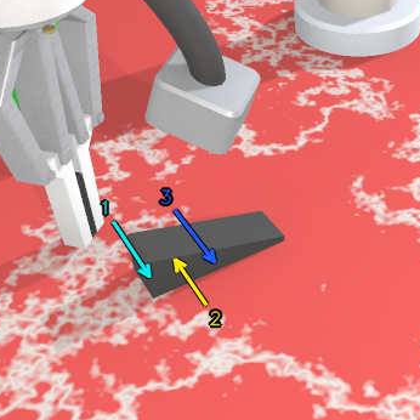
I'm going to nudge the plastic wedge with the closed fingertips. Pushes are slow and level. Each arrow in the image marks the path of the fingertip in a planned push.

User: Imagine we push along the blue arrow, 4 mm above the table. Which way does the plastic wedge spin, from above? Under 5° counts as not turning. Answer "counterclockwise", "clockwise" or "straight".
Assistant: clockwise
